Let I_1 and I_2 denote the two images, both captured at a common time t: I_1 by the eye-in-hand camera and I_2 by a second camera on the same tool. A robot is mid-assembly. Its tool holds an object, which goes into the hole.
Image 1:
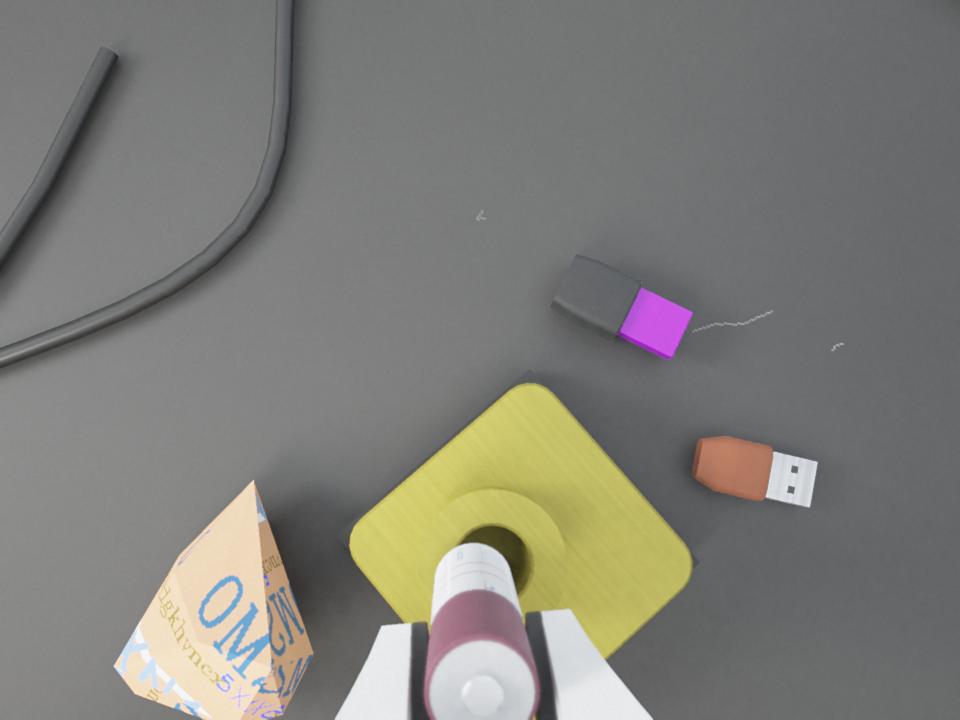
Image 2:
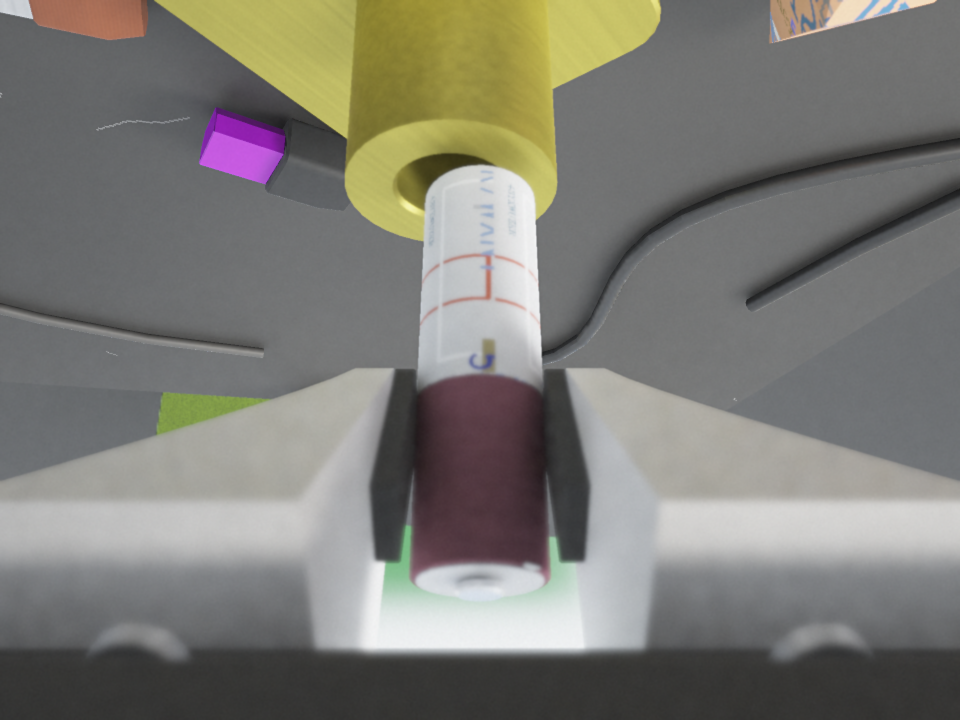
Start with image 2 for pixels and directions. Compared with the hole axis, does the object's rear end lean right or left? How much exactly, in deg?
left, 1°
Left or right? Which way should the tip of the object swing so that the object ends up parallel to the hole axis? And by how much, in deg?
left, 1°
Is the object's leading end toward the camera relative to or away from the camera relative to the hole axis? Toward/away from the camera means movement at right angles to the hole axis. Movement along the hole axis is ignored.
toward
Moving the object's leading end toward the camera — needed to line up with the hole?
no
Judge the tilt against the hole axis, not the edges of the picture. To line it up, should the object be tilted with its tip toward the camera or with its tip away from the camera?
Tilt it 8° with its tip toward the camera.
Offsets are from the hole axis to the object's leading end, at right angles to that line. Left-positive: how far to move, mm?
3.8 mm
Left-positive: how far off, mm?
-3.8 mm
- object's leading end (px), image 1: x=473, y=581
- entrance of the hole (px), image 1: x=492, y=565
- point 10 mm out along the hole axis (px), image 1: x=494, y=572
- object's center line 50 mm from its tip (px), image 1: x=482, y=693
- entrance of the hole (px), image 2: x=451, y=189
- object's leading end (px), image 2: x=479, y=201
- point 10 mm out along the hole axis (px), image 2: x=450, y=253
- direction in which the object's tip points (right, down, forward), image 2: [0.00, -0.87, 0.50]
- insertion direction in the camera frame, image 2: [-0.01, -0.93, 0.38]
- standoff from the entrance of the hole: 3.5 mm
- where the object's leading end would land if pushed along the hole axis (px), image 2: x=479, y=179
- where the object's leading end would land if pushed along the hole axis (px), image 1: x=473, y=578
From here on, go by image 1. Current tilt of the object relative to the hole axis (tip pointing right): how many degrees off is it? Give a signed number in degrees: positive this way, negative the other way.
-1
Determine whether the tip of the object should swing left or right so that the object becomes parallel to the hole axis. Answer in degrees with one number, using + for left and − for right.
-1
